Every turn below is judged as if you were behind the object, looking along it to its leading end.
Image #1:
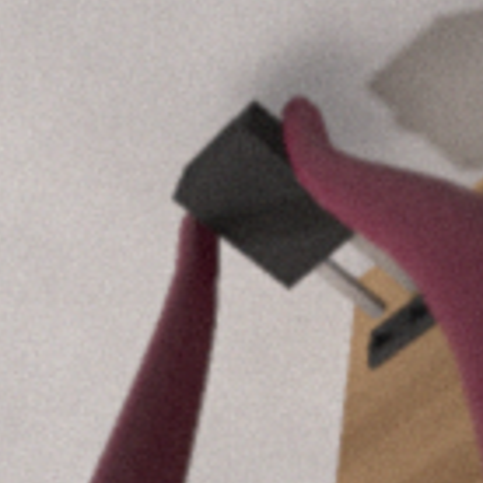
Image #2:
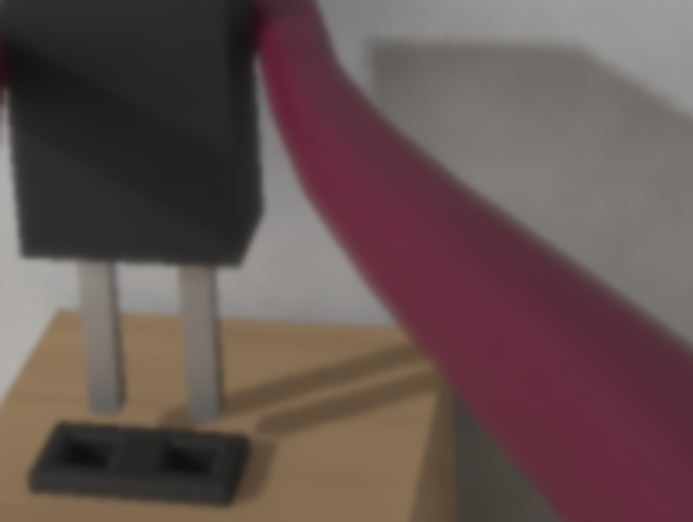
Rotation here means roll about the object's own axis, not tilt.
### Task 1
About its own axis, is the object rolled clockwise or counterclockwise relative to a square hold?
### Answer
Clockwise
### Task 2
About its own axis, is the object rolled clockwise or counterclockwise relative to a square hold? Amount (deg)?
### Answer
16 deg clockwise
